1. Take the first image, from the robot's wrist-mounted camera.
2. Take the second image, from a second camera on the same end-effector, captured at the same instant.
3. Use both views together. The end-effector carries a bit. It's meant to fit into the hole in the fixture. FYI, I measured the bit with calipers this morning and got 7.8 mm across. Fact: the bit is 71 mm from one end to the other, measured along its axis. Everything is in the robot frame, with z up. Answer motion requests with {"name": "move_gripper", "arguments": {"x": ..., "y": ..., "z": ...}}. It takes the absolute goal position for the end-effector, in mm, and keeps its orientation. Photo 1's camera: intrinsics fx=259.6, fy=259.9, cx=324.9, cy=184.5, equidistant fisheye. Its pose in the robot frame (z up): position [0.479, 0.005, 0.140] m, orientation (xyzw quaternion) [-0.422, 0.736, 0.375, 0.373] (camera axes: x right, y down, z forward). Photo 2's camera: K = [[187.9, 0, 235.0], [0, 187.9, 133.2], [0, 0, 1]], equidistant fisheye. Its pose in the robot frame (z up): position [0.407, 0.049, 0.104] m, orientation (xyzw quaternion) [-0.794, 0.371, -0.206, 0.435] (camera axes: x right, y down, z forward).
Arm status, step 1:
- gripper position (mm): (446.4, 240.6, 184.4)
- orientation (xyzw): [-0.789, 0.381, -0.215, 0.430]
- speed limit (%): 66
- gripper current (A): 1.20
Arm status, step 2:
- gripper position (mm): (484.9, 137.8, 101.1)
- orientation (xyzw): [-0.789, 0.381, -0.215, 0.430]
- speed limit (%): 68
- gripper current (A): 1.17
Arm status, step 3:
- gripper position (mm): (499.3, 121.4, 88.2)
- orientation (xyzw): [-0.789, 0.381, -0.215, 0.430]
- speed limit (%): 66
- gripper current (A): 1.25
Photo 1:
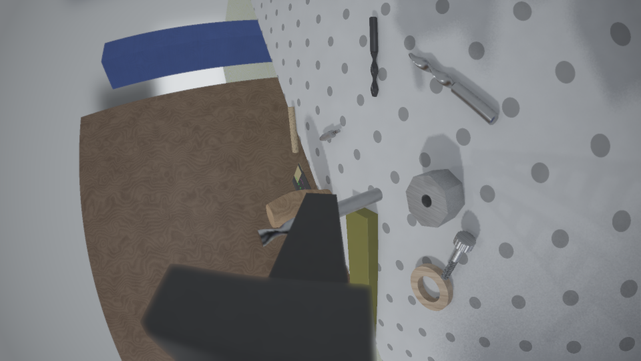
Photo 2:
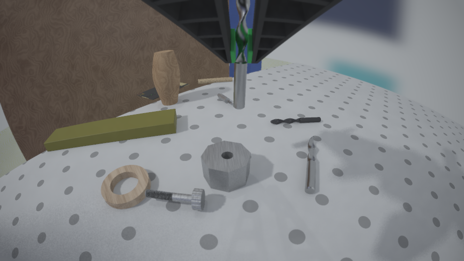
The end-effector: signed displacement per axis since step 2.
(14.4, -16.4, -12.9)
